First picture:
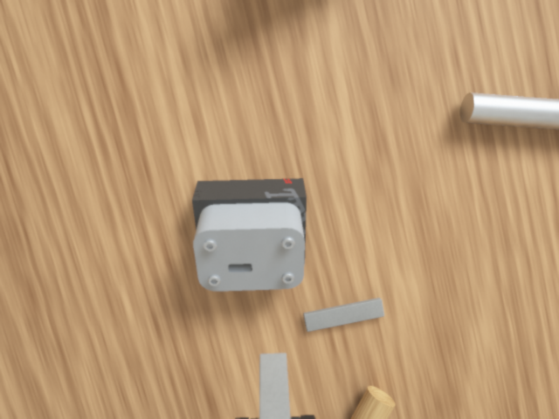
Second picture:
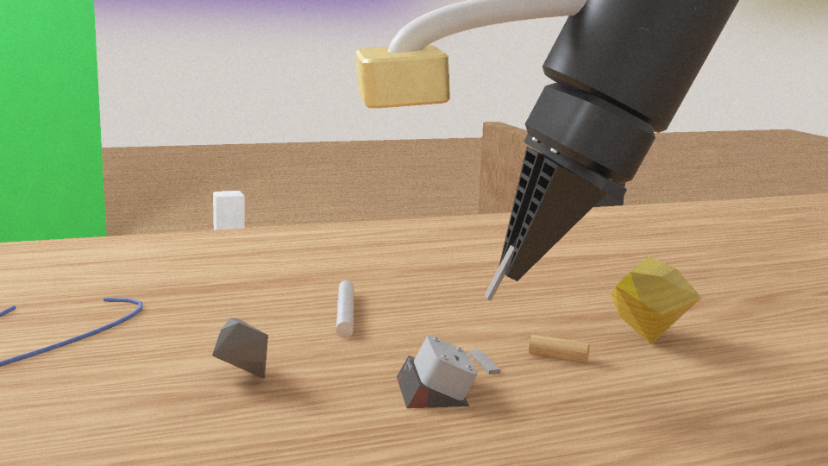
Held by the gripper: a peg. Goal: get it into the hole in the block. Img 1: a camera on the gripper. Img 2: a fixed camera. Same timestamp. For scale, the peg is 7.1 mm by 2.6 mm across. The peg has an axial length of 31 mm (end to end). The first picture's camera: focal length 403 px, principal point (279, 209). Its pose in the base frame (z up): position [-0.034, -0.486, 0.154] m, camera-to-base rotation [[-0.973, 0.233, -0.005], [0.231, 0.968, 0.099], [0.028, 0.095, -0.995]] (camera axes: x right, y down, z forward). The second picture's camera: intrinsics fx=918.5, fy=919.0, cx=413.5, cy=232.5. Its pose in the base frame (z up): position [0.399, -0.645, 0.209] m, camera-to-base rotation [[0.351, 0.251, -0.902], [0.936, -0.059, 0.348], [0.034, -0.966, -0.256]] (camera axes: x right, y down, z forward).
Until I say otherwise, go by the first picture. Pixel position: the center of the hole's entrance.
(240, 268)

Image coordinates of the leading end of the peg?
(273, 355)

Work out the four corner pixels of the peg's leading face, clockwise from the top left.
(259, 352), (286, 351), (286, 358), (259, 359)

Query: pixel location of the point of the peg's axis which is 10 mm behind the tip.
(274, 388)

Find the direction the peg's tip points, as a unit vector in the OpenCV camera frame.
[-0.04, -0.50, 0.86]

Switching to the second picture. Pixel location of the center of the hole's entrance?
(457, 358)

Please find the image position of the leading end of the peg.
(487, 298)

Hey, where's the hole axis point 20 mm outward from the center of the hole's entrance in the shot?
(475, 326)

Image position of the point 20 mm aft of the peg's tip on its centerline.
(504, 265)

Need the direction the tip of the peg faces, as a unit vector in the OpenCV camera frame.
[-0.44, 0.88, 0.17]

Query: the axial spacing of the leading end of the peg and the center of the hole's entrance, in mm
34.5

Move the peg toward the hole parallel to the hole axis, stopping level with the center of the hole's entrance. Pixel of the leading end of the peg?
(458, 353)

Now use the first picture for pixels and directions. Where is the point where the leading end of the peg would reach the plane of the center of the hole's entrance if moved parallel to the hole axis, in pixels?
(270, 272)

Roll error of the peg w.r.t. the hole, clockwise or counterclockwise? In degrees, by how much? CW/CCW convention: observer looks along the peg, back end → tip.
0 deg

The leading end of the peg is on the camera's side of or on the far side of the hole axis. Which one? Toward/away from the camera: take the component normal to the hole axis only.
Far side
